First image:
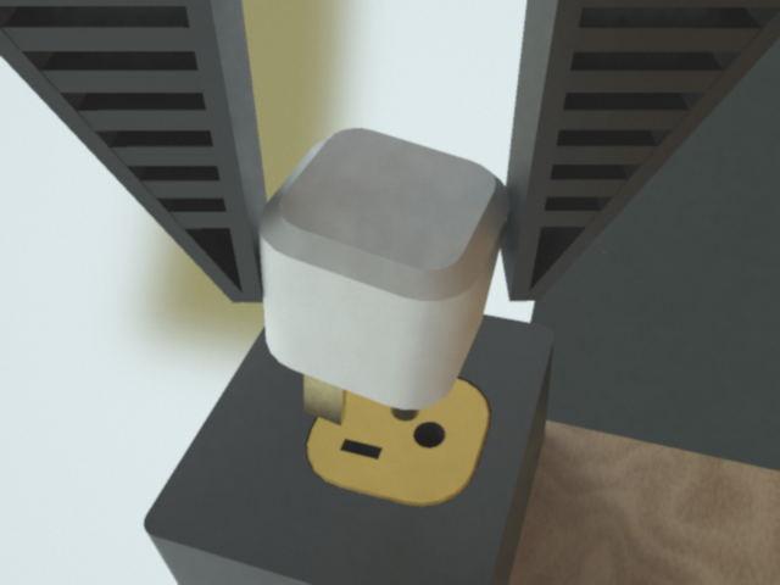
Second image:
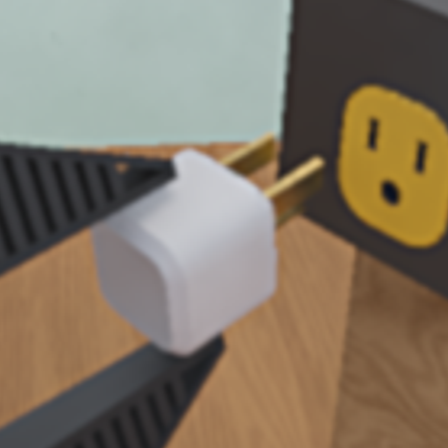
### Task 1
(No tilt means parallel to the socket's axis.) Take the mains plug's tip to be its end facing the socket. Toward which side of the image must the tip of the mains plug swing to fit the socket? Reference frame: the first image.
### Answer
Right
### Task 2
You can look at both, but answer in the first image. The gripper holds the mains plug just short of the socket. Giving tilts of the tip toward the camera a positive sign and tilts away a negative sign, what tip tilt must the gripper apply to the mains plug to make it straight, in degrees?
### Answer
+4.5°
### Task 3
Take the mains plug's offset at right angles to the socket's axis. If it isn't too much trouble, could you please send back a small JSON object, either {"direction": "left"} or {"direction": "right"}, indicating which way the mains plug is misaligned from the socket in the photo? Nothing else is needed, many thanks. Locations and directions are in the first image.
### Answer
{"direction": "left"}
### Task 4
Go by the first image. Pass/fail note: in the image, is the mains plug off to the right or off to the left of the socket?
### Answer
Off to the left
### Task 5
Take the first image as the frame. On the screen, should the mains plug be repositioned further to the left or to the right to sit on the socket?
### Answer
It should be repositioned further to the right.
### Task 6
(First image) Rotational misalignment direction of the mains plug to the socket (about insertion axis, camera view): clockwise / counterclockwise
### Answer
clockwise
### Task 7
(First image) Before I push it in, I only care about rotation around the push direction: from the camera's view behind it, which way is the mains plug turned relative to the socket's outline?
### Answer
Clockwise
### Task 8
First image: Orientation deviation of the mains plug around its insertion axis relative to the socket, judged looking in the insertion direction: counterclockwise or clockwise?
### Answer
clockwise
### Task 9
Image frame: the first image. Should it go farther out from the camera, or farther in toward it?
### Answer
Farther out from the camera, 8 mm.
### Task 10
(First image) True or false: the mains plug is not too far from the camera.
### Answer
True
